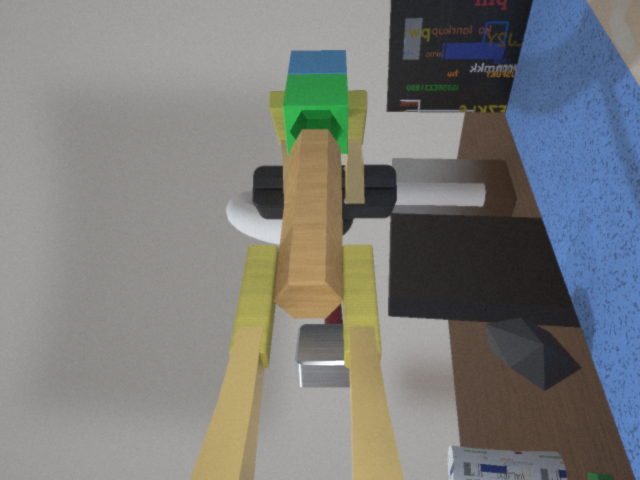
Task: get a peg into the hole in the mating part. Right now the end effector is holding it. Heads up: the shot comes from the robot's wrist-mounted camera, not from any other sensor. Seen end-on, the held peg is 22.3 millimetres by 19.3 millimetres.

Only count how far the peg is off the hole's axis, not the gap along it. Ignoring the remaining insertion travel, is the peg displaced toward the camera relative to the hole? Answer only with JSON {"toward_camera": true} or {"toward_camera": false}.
{"toward_camera": false}
